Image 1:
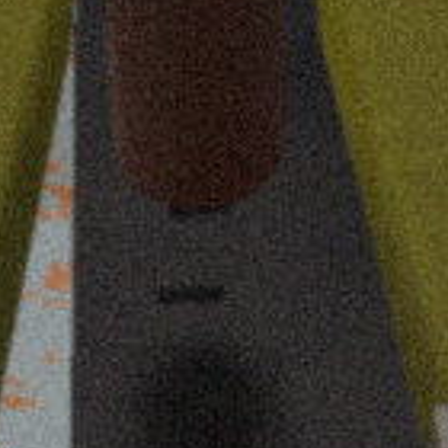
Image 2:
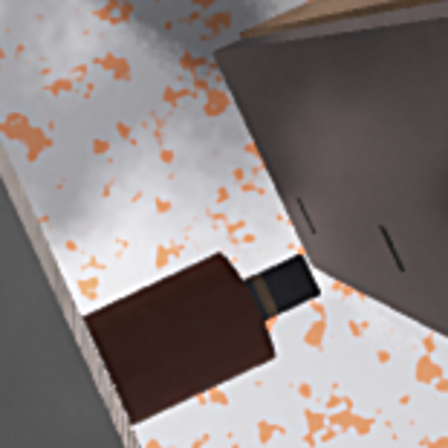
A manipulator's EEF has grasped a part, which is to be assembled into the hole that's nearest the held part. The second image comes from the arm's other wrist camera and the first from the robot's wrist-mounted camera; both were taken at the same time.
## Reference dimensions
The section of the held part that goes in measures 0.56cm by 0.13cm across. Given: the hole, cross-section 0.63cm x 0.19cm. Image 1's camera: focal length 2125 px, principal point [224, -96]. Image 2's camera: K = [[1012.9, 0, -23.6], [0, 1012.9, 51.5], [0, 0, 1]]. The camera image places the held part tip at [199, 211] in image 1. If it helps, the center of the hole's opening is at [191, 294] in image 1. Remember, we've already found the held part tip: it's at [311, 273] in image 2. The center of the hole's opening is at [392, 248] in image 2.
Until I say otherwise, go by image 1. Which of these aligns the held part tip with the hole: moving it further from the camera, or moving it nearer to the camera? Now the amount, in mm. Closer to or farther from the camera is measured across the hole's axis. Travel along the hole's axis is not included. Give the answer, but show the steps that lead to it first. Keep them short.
Image 1: tip at [199, 211], hole at [191, 294]
Image 2: tip at [311, 273], hole at [392, 248]
Let g be the gap along the axis, d the offset away from image 1's camera, and s the offset to the right in image 1
s ≈ 1.0 mm
In image 1 it looks 7.4 mm out along the axis: 0.6 g + 0.8 d = 7.4
In image 2 it looks 10.2 mm out along the axis: 0.96 g + 0.27 d - 0.09 s = 10.2
Solving: g = 10.3 mm, d = 1.5 mm
Final answer: Nearer, 1.5 mm
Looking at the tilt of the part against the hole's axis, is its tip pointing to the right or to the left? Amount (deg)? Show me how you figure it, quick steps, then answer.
Tip at [199, 211]
20 mm back along its center line: [196, 63]
If it were straight, that would be at [195, 59]
The difference has a component of 0.2 px to the right
At about 11.91 px/mm, that's 0.2 / 11.91 = 0.0 mm
Its tail end leans asin(0.0 / 20) = 0° that way
Final answer: 0°
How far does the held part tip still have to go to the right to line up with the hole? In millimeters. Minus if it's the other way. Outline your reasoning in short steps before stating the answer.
Tip at [199, 211], hole at [191, 294]
Gap along the axis ≈ 10.4 mm
Pushed straight in, it lands at [201, 281]
Its miss has a component of 10.7 px to the right
Scale that way ≈ 10.7 px/mm
Offset = 10.7 / 10.7 = 1.0 mm
Final answer: -1.0
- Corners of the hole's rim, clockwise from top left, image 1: [157, 287], [224, 284], [225, 301], [157, 304]
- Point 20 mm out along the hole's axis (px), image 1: [186, 153]
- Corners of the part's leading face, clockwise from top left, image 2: [300, 252], [303, 254], [322, 294], [318, 292]
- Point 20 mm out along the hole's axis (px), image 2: [249, 315]
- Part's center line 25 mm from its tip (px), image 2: [135, 356]
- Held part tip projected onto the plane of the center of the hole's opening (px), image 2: [384, 239]
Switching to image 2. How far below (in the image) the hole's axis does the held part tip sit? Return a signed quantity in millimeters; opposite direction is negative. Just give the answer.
-1.4
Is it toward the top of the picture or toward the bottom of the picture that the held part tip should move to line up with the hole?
Down
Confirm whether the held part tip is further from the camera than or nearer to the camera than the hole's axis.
Further
